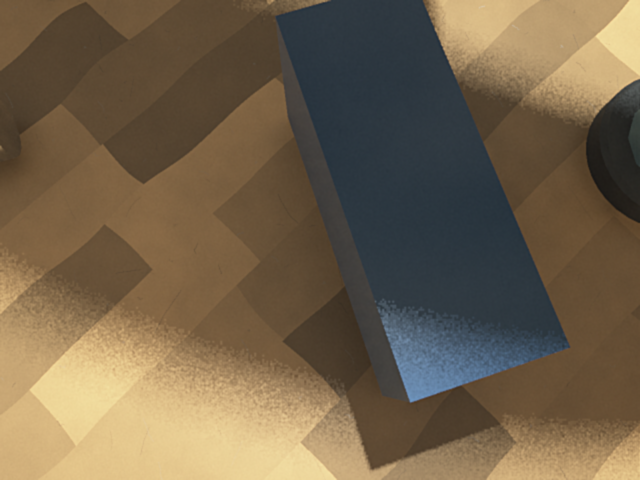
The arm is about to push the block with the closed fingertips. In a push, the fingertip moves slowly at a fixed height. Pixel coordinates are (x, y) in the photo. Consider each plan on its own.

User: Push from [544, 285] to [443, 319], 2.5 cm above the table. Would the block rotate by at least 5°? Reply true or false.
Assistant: true

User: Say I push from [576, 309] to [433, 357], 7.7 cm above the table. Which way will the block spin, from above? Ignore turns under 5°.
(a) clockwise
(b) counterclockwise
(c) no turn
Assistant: a
